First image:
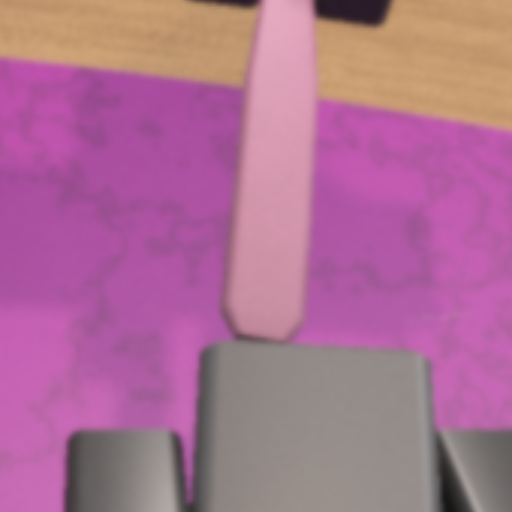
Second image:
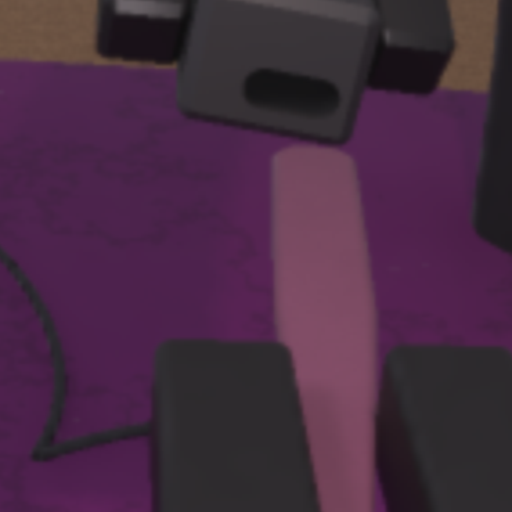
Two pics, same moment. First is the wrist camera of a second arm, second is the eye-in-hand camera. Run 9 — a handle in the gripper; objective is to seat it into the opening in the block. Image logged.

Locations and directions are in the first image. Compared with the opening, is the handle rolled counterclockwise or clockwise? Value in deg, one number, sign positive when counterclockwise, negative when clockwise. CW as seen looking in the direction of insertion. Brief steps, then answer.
Across its leading end, its midline runs from (233, 336) to (285, 346)
Matched to the opening, that would run from (233, 338) to (286, 343)
So it's rolled about 9° counterclockwise
=> 9
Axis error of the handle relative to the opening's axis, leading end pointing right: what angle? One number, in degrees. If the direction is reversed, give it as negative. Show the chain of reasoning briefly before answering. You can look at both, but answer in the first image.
Leading end at (259, 341)
50 mm back along its center line: (281, 84)
If it were straight, that would be at (262, 88)
The difference has a component of 18.7 px right
At about 6.31 px/mm, that's 18.7 / 6.31 = 3.0 mm
Its back end leans asin(3.0 / 50) = 3° that way, so its leading end points left
=> -3
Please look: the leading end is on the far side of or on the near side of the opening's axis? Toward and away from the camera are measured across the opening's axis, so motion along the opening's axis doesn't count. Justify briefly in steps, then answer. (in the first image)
The first image: leading end at (259, 341), opening at (285, 404)
The second image: leading end at (313, 153), opening at (291, 94)
Let g be the gap along the axis, d the offset away from the first image's camera, and s the offset to the right in the first image
s ≈ -3.4 mm
In the first image it looks 8.4 mm out along the axis: 0.83 g - 0.55 d - 0.01 s = 8.4
In the second image it looks 8.9 mm out along the axis: 0.37 g + 0.83 d - 0.41 s = 8.9
Solving: g = 12.4 mm, d = 3.5 mm
=> Far side
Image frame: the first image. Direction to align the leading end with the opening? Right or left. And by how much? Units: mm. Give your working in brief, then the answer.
Leading end at (259, 341), opening at (285, 404)
Gap along the axis ≈ 12.4 mm
Pushed straight in, it lands at (258, 419)
Its miss has a component of 26.6 px left
Scale that way ≈ 7.88 px/mm
Offset = 26.6 / 7.88 = 3.4 mm
=> 3.4 mm right
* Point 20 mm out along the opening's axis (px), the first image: (285, 280)
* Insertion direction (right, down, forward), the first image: [-0.09, 0.84, -0.54]
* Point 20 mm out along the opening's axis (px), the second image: (301, 147)
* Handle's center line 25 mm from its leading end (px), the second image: (318, 225)
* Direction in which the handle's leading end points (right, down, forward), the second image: [0.13, -0.46, 0.88]
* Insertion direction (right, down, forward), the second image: [0.08, -0.49, 0.87]
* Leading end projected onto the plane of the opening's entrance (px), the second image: (306, 120)
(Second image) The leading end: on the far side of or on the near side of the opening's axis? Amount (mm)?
4.7 mm to the far side
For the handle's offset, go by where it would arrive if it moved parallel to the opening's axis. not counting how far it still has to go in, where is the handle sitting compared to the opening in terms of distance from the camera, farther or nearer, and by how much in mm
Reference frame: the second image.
farther, 4.7 mm
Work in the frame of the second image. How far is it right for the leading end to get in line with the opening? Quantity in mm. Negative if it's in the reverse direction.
-1.4
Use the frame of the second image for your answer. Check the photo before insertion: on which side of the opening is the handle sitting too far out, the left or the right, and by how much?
The right, 1.4 mm
